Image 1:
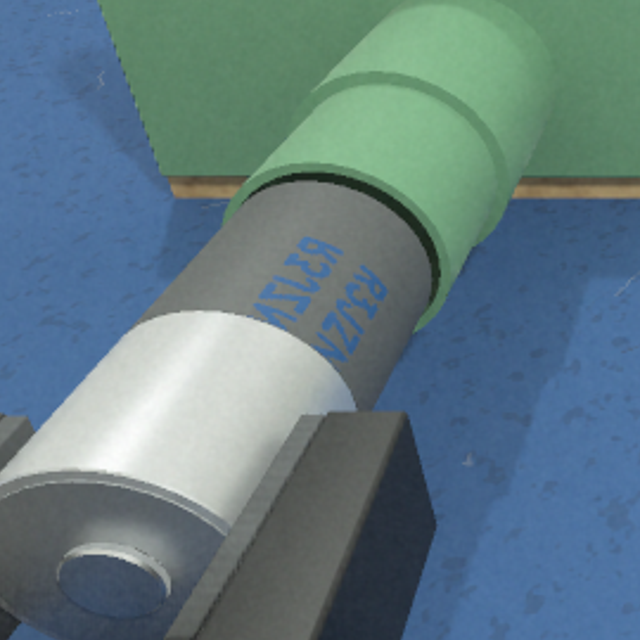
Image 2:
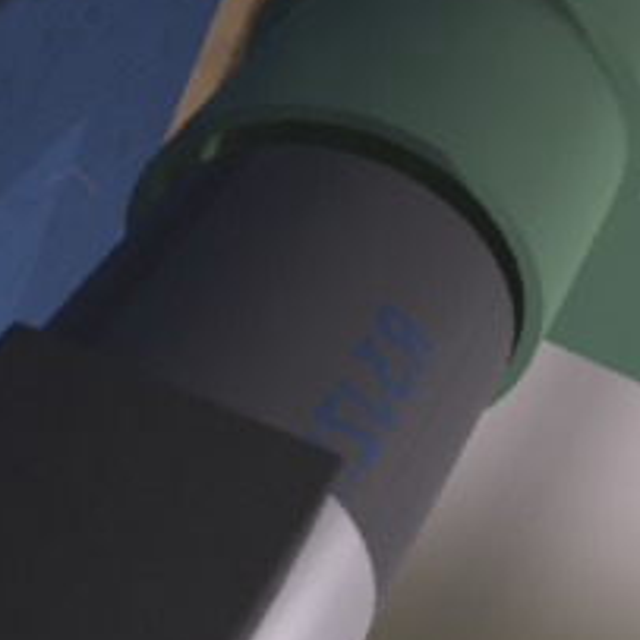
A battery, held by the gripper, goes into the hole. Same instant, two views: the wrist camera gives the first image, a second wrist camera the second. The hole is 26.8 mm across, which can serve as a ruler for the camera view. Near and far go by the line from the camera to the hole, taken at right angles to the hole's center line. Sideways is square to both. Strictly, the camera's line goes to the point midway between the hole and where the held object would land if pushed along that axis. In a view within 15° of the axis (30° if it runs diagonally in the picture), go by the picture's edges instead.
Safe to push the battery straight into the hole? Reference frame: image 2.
Yes. It's lined up and straight, so guide it straight in.
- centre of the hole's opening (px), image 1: (337, 259)
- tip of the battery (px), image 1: (331, 264)
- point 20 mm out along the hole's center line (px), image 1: (271, 353)
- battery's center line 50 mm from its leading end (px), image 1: (118, 574)
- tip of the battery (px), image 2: (331, 296)
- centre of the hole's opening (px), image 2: (337, 280)
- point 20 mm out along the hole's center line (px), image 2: (216, 454)
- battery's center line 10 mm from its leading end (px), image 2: (273, 380)
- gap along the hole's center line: 1.9 mm
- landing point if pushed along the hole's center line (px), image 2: (341, 281)
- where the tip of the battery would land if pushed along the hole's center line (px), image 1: (337, 257)
